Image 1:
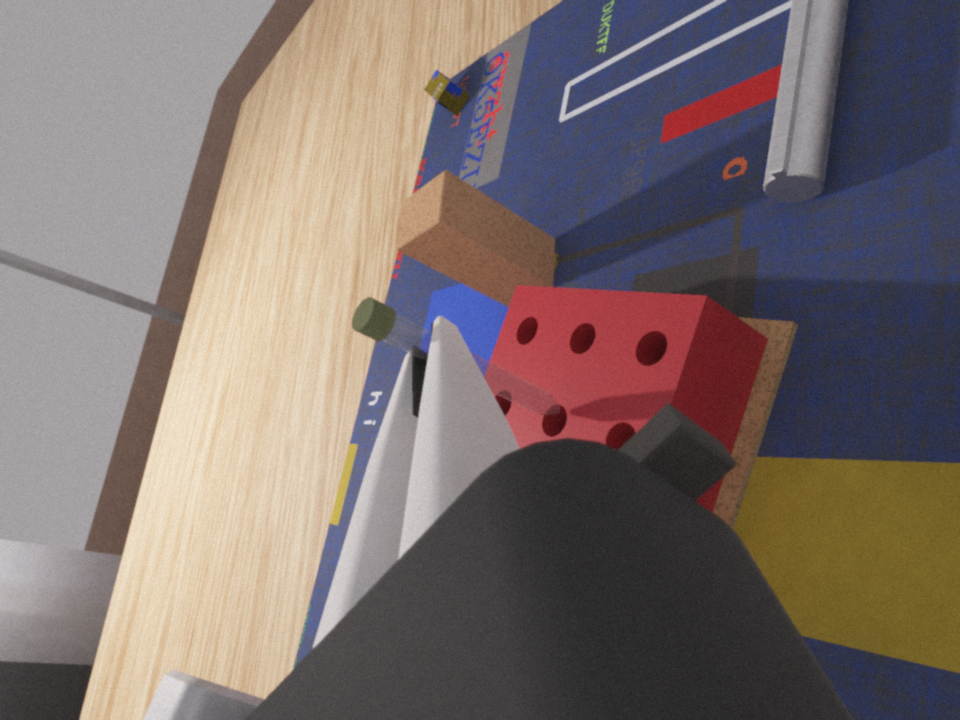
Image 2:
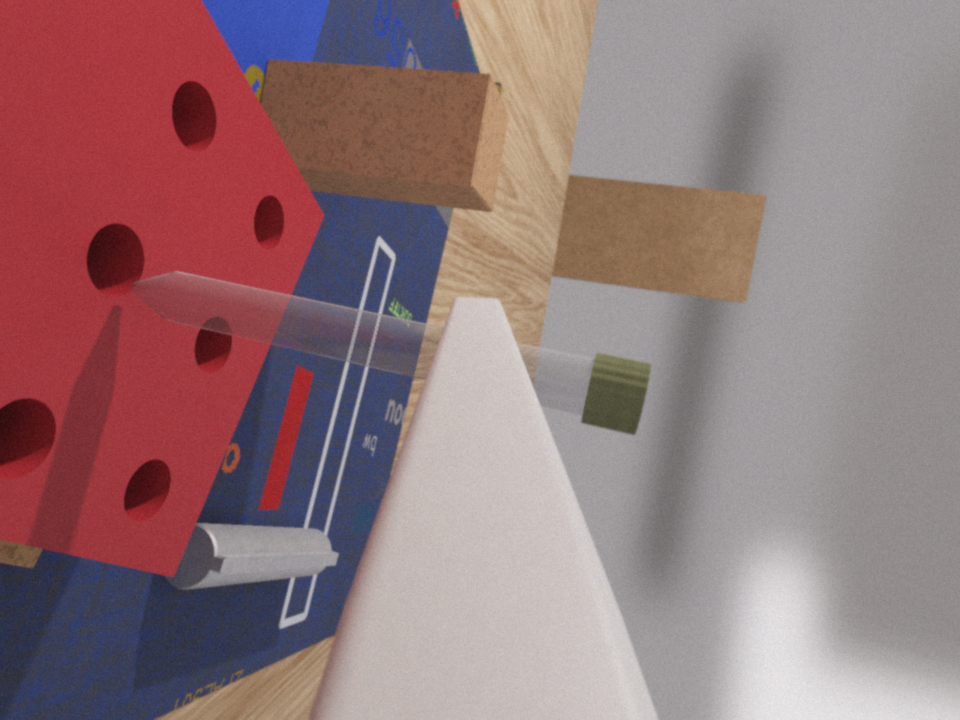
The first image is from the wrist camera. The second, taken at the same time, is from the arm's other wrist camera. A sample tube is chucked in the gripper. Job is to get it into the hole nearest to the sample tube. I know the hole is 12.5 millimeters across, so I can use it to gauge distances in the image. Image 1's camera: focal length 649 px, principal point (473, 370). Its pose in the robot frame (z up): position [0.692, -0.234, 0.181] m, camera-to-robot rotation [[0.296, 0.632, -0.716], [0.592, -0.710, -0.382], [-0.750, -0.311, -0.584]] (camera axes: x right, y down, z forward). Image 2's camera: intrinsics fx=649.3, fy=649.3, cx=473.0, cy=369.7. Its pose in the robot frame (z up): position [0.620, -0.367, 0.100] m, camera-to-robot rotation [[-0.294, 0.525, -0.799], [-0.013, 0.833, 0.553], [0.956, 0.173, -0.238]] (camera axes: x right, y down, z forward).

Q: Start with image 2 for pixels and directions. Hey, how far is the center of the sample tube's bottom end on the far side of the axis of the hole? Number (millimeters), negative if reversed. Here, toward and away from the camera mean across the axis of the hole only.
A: 2.2

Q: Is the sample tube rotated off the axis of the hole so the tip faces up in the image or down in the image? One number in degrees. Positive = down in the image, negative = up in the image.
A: -2

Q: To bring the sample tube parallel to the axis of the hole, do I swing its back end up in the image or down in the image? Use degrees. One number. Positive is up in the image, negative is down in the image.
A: 2

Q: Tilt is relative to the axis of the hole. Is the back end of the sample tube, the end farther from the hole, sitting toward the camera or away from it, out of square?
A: Away from it

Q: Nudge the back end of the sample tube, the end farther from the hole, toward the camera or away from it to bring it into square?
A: Toward the camera
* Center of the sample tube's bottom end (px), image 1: (557, 410)
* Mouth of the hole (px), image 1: (554, 420)
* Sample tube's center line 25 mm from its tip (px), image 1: (511, 387)
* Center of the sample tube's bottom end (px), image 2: (135, 287)
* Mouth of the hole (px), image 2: (117, 260)
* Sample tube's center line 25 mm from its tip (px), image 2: (265, 316)
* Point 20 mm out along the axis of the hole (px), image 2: (218, 276)
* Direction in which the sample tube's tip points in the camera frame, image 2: [-0.96, -0.21, 0.20]
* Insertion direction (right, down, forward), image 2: [-0.96, -0.17, 0.24]
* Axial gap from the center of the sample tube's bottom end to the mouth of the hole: 2.5 mm
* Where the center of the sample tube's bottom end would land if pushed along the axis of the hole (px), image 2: (123, 285)
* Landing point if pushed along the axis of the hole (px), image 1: (562, 412)

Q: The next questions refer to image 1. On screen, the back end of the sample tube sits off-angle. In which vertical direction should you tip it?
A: Down

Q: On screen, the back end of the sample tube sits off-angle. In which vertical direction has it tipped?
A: Up
